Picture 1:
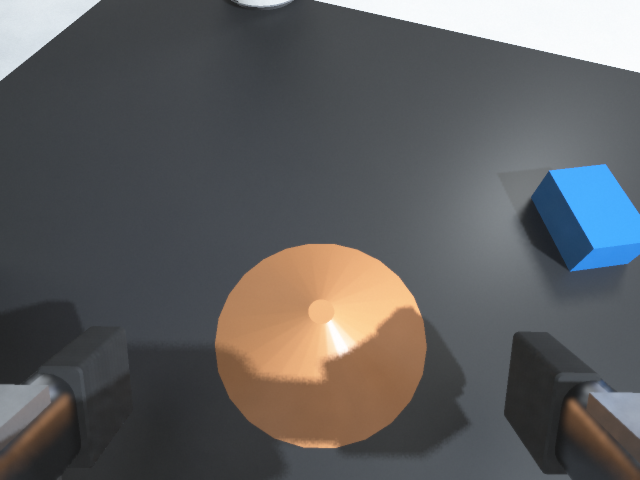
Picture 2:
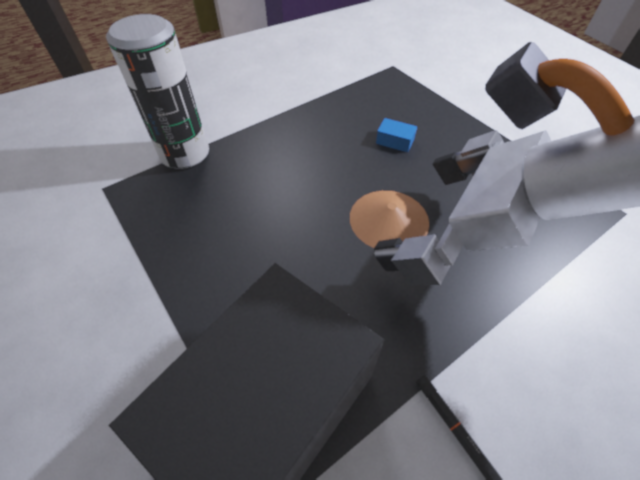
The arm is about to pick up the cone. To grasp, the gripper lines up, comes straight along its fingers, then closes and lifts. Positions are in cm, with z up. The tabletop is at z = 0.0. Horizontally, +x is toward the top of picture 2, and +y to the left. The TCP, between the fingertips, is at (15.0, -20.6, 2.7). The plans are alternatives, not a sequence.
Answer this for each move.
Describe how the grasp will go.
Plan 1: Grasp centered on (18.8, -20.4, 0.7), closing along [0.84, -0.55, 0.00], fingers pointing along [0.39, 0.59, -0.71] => A finger hits the cone on the way in.
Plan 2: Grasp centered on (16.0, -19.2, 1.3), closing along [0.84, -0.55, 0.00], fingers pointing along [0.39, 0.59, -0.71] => It slips out of the fingers as they lift.
